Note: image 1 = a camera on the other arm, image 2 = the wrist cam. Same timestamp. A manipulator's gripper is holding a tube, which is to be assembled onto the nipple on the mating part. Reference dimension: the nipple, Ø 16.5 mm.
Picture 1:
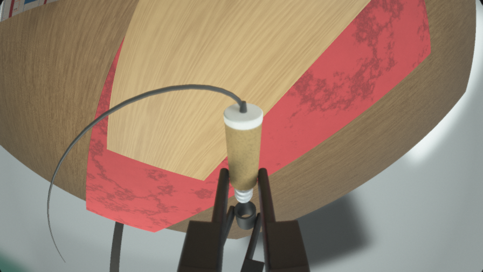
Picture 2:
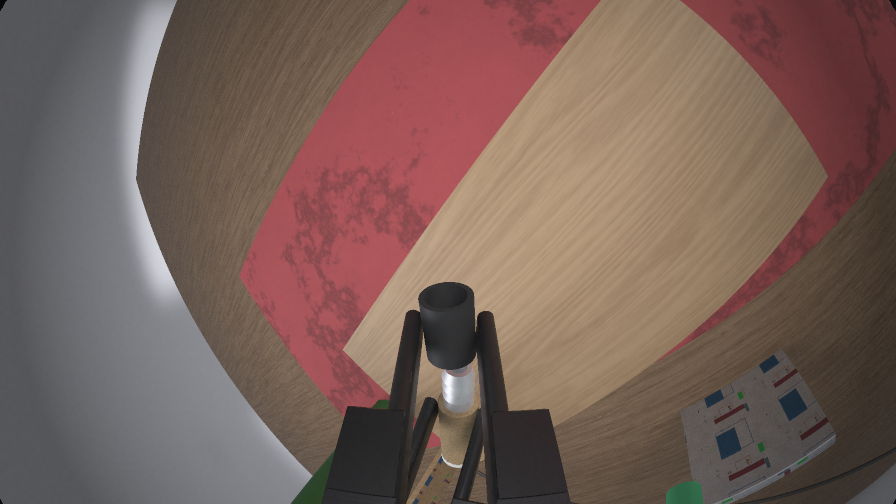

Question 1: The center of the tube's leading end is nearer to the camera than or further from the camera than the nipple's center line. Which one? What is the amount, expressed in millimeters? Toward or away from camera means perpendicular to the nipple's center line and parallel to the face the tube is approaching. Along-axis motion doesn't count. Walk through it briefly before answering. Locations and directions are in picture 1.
Picture 1: leading end at [245, 209], nipple at [243, 197]
Picture 2: leading end at [451, 352], nipple at [458, 367]
Let g be the gap along the axis, d the offset away from picture 1's camera, and s the offset to the right in picture 1
s ≈ 1.6 mm
In picture 1 it looks 12.4 mm out along the axis: 0.53 g - 0.85 d + 0.01 s = 12.4
In picture 2 it looks 6.3 mm out along the axis: 0.69 g + 0.7 d + 0.18 s = 6.3
Solving: g = 14.4 mm, d = -5.6 mm
=> 5.6 mm nearer
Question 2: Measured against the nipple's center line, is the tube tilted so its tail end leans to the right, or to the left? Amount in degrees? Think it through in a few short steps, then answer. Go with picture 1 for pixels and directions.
Leading end at [245, 209]
20 mm back along its center line: [246, 217]
If it were straight, that would be at [245, 217]
The difference has a component of 1.2 px to the right
At about 0.94 px/mm, that's 1.2 / 0.94 = 1.3 mm
Its tail end leans asin(1.3 / 20) = 4° that way, so its leading end points to the left
=> 4° right
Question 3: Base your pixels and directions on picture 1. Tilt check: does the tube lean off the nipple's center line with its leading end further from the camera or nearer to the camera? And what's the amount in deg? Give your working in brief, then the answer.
Leading end at [245, 209]
20 mm back along its center line: [246, 217]
If it were straight, that would be at [245, 217]
The difference has a component of 0.2 px further from the camera
At about 0.82 px/mm, that's 0.2 / 0.82 = 0.2 mm
Its tail end leans asin(0.2 / 20) = 1° that way, so its leading end points nearer to the camera
=> 1° nearer
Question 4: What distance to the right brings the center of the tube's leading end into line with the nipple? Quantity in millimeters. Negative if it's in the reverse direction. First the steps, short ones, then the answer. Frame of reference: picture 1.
Leading end at [245, 209], nipple at [243, 197]
Gap along the axis ≈ 14.5 mm
Pushed straight on, it lands at [245, 202]
Its miss has a component of 1.7 px to the right
Scale that way ≈ 1.1 px/mm
Offset = 1.7 / 1.1 = 1.5 mm
=> -1.5
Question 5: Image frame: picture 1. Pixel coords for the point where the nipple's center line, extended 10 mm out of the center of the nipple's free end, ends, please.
[243, 202]
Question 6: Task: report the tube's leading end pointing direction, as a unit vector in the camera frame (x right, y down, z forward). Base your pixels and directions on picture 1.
[-0.07, -0.78, -0.63]
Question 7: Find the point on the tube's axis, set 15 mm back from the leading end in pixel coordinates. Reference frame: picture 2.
[449, 325]
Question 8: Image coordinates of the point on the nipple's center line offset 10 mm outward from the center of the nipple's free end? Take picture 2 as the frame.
[458, 352]
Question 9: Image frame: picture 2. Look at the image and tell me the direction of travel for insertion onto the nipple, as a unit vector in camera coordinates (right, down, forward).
[0.02, 0.90, 0.44]
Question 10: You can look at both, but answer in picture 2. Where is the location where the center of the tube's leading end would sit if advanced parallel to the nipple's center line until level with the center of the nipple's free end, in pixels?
[452, 374]
